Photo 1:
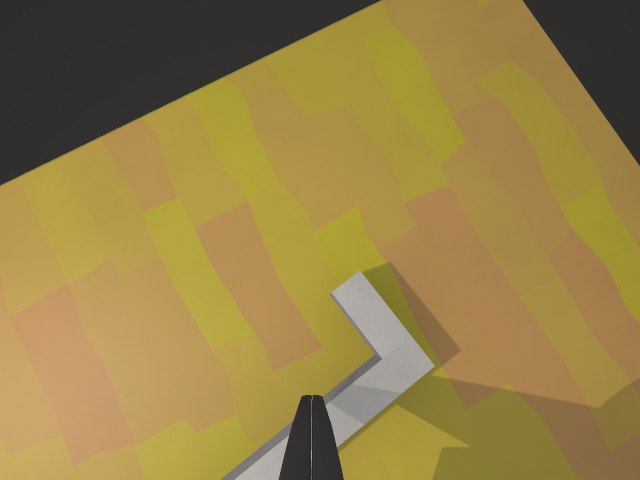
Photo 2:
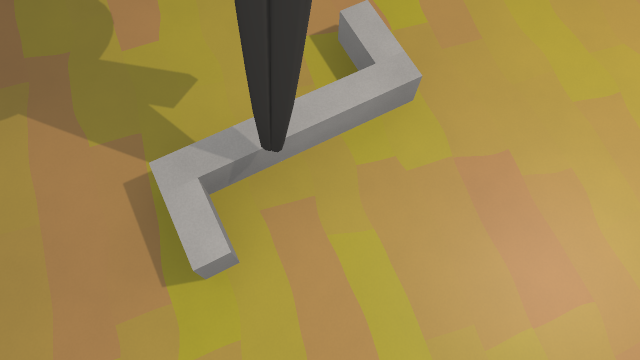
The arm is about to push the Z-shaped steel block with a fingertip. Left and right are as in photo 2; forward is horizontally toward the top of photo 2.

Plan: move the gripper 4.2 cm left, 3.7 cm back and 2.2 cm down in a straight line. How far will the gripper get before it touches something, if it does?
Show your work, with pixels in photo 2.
Path of the gripper's tip: (272, 147) to (171, 252)
Height above the table: 3.1 cm to 0.9 cm
After 3.2 cm, a finger hits the Z-shaped steel block at (208, 205).
Answer: About 3.2 cm
